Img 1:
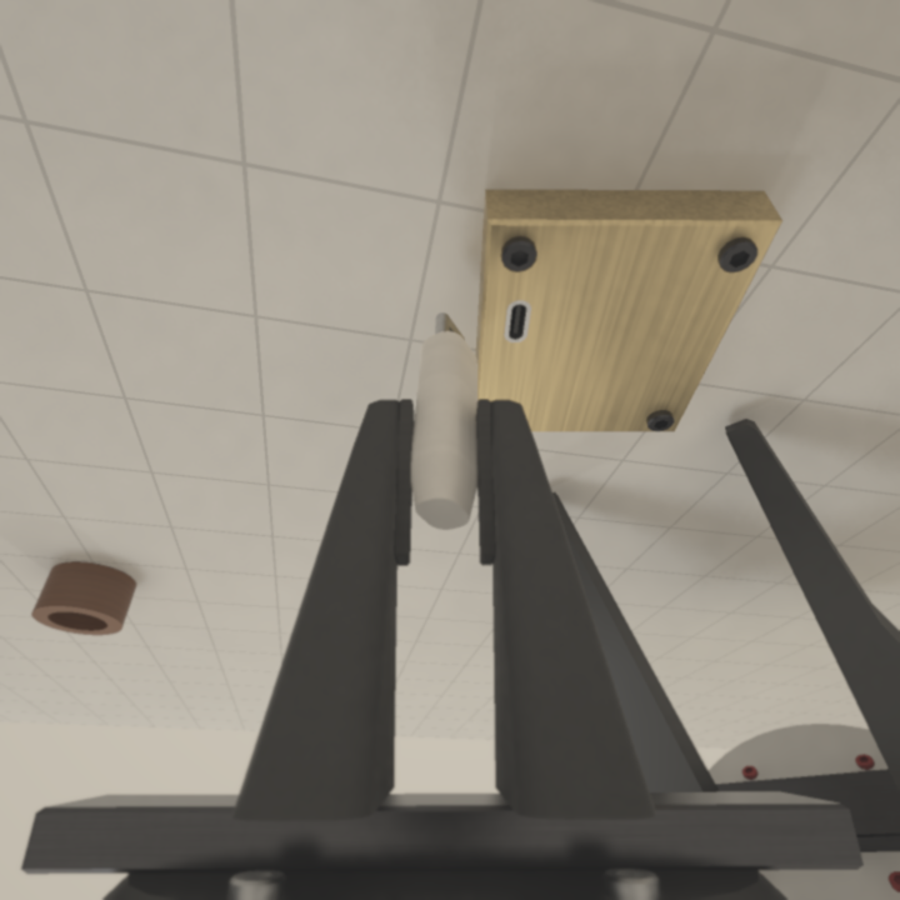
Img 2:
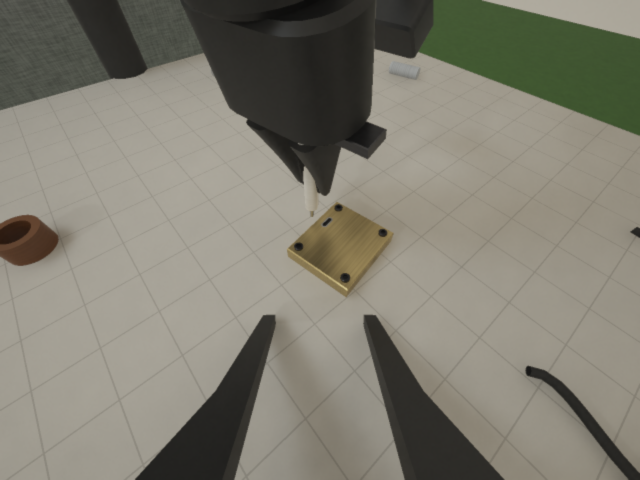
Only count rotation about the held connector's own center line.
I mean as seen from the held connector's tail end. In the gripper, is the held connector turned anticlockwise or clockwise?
anticlockwise
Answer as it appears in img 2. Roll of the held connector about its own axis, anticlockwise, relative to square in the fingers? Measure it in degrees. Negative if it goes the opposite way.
30
